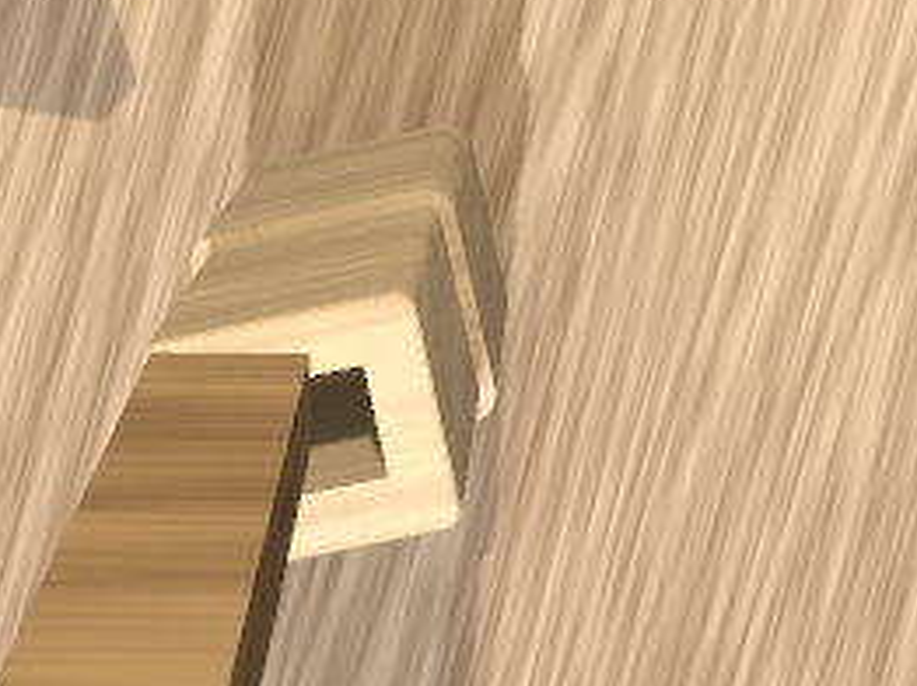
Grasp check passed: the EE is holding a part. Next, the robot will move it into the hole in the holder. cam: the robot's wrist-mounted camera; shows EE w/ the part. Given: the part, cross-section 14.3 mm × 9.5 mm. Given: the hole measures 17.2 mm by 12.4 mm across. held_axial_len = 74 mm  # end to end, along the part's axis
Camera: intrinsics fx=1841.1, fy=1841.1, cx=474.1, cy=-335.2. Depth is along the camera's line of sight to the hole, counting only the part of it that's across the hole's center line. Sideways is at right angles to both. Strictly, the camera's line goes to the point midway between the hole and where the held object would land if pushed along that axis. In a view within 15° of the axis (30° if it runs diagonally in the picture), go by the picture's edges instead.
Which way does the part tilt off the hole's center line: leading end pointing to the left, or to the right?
Left
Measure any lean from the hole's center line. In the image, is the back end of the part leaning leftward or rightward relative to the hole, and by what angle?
Rightward, 4°
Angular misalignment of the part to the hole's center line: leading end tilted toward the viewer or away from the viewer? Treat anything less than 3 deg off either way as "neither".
neither
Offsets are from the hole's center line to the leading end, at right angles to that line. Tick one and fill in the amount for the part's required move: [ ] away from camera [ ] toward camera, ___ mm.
Away from camera, 14.8 mm
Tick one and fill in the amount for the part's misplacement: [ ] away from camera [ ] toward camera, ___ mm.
Toward camera, 14.8 mm
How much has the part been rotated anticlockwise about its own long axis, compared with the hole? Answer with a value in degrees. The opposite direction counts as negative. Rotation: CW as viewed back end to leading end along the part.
-13
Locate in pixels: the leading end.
(230, 404)
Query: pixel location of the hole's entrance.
(299, 437)
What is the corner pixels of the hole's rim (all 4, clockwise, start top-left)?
(211, 397), (363, 364), (388, 477), (236, 509)
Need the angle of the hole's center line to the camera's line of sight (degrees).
23
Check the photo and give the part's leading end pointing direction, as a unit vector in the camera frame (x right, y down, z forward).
[0.00, -0.01, 1.00]
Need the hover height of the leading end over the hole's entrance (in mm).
35.4
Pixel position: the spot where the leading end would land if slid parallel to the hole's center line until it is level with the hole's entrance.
(292, 283)
